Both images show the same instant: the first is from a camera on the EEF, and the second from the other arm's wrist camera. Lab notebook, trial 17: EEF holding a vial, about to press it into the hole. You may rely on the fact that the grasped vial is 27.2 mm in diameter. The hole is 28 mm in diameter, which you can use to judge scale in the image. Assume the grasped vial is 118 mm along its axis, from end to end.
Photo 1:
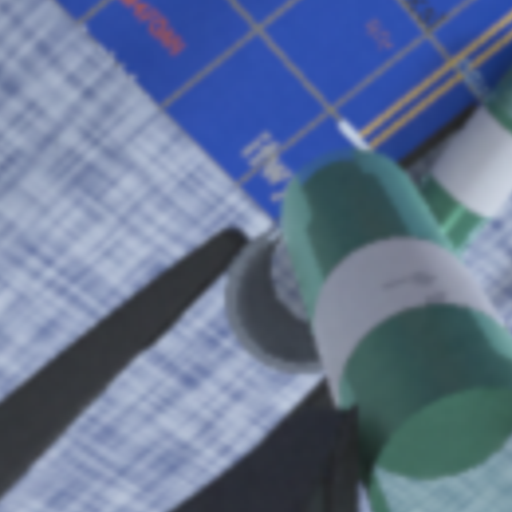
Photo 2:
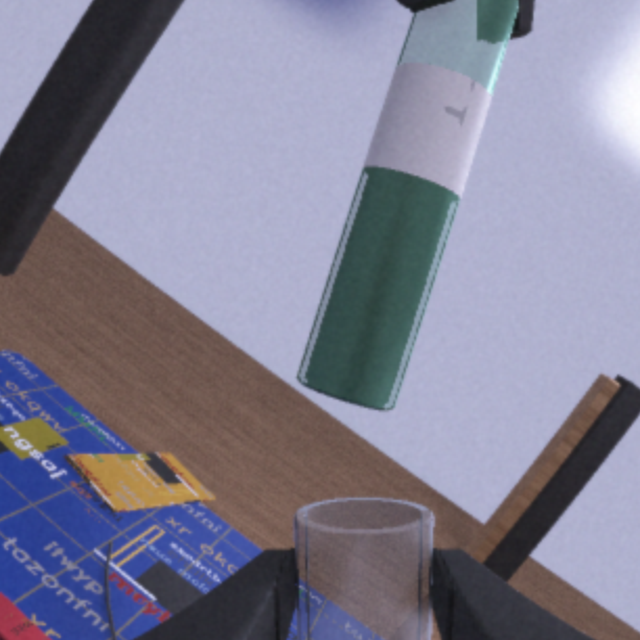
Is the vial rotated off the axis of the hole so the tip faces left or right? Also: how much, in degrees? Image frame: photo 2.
18° left

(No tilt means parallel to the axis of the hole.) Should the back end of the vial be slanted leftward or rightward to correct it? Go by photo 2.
It should be slanted leftward.

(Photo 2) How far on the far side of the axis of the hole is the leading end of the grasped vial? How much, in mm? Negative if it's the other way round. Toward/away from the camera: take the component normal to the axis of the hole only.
24.4

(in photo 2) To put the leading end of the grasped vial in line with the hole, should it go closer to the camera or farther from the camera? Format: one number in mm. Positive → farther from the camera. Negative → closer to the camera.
-24.4
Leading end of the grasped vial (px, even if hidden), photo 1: [349, 213]
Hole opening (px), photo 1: [299, 300]
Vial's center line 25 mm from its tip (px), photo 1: [367, 253]
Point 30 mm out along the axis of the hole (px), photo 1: [280, 321]
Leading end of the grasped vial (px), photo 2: [344, 396]
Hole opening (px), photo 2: [363, 513]
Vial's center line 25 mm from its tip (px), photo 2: [372, 306]
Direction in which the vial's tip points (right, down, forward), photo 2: [-0.30, 0.95, 0.05]
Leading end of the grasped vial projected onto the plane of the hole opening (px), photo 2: [344, 490]
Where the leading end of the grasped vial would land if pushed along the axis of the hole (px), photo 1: [360, 203]
